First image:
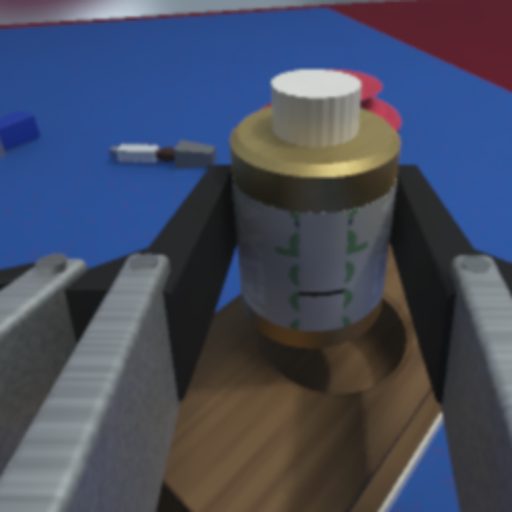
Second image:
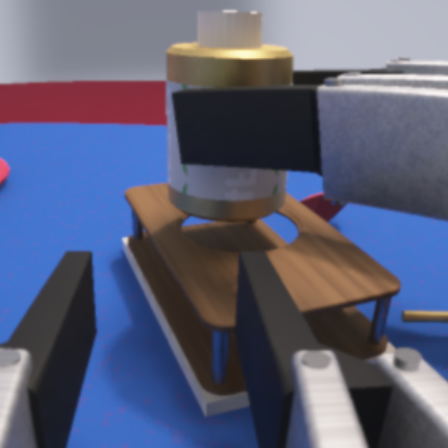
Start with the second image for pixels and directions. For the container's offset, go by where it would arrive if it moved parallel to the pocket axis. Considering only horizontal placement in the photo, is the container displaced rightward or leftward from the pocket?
It's displaced leftward.
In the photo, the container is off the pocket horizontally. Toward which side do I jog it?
The right side
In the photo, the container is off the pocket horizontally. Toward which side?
The left side
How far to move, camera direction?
5.2 mm away from the camera.
